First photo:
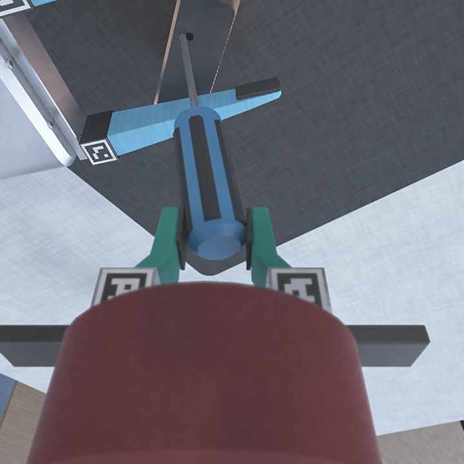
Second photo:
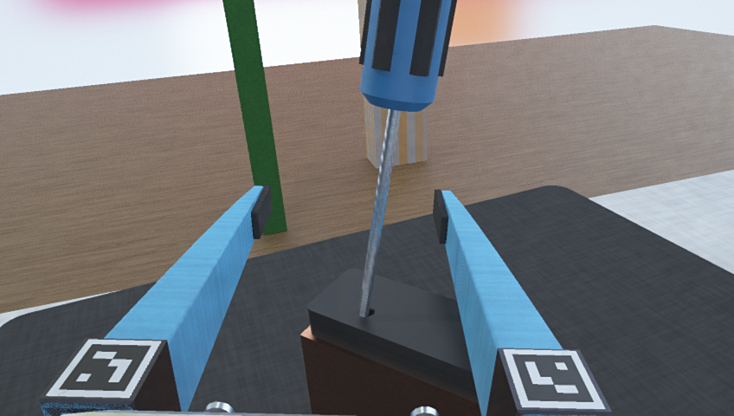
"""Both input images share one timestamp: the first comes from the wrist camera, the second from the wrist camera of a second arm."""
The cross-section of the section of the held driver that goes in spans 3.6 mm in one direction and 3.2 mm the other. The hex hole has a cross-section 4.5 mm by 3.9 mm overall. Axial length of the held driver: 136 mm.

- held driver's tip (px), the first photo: [182, 36]
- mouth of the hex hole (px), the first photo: [189, 36]
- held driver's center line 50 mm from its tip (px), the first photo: [192, 94]
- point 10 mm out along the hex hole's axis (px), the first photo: [188, 44]
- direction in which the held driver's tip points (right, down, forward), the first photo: [-0.16, -0.81, 0.56]
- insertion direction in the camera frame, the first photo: [-0.02, -0.72, 0.70]
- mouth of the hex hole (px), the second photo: [367, 311]
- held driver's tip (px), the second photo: [363, 314]
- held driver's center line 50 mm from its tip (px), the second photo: [385, 170]
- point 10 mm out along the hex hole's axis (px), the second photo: [366, 287]
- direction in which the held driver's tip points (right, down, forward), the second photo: [-0.14, 0.93, 0.35]
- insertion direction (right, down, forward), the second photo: [0.05, 0.89, 0.45]
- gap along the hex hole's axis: 1.4 mm
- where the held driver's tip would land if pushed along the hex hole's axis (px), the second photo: [363, 318]
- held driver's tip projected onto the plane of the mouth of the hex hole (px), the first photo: [182, 35]
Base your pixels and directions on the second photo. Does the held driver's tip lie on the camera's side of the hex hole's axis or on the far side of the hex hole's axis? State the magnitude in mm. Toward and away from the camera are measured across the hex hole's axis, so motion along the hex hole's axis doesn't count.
camera's side, 3.1 mm
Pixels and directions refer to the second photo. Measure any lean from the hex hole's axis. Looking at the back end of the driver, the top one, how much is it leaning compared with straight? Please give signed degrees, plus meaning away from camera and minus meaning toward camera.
+6°
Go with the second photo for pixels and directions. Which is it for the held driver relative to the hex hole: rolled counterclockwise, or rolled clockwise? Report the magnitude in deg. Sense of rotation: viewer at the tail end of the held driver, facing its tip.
Can't tell exactly from this view: probably between 1° clockwise and 33° counterclockwise. A closer look or another angle would help.
